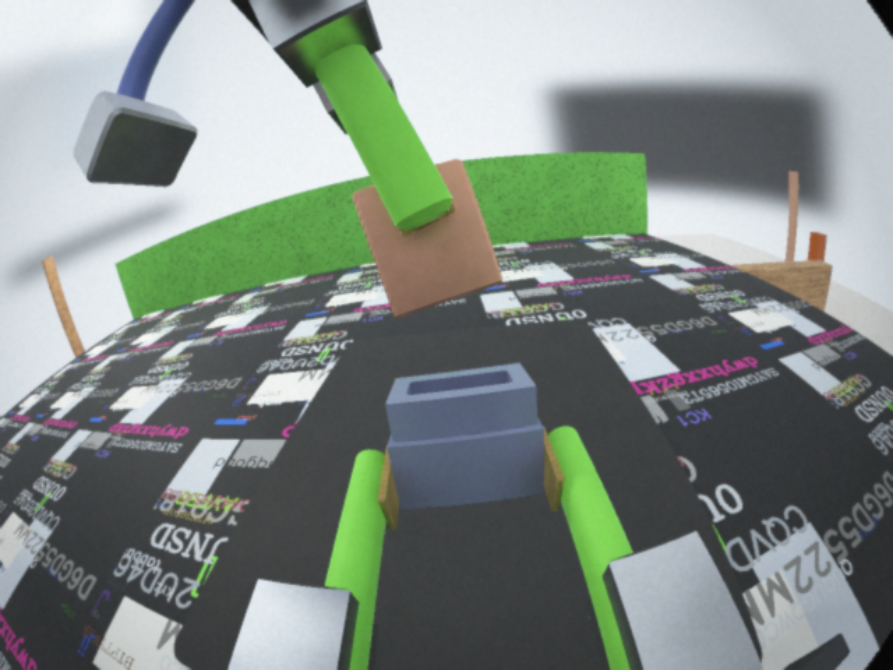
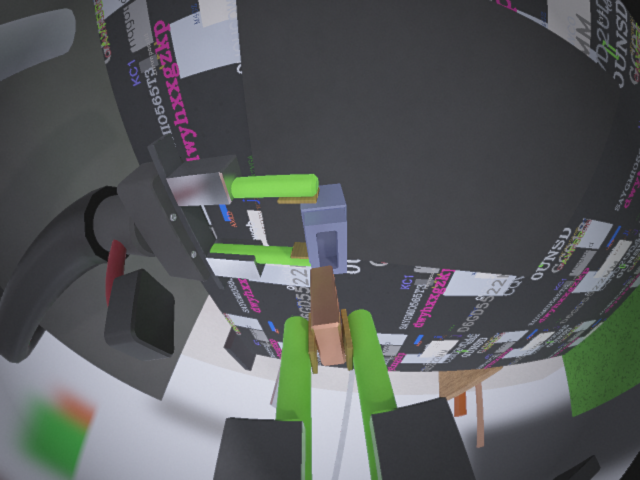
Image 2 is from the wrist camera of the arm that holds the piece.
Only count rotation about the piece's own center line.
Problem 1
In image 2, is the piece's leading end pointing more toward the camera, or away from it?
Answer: away
